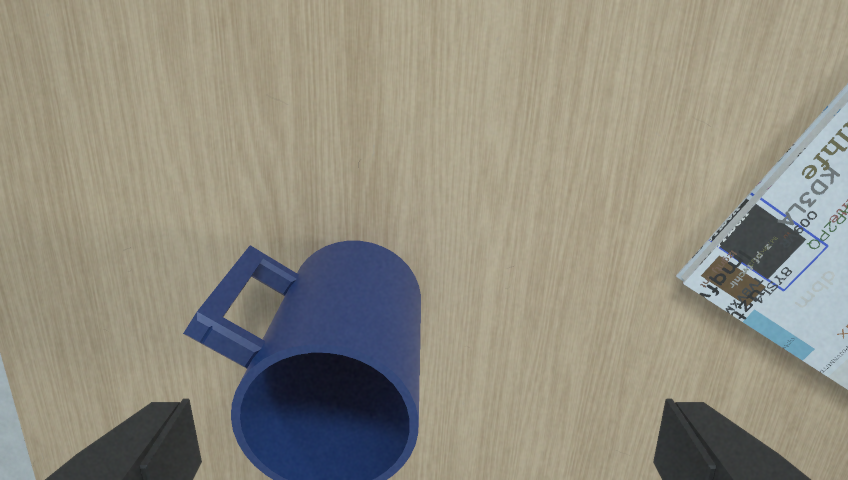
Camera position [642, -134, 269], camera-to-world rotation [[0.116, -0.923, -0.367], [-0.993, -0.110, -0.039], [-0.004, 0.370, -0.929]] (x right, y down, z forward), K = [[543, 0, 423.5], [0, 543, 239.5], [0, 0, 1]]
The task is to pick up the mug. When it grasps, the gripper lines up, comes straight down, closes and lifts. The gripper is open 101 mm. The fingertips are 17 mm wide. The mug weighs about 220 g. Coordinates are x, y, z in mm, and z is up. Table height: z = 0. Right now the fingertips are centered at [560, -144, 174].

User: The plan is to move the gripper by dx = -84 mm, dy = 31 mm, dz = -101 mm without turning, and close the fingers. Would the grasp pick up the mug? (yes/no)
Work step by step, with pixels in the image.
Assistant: Open fingertips: [223, 416] and [449, 416]
Their height above the table: 73 mm
Way in: clear.
The fingers overlap it by 28 mm from their tips.
Width at the pads: 67 mm
Once gripped, the pads press on it about 20° from head-on.
Weight: about 220 g
Center of mass: [334, 337], 25 mm horizontally from the middle of where it's gripped
The pads can hold that.
Answer: yes
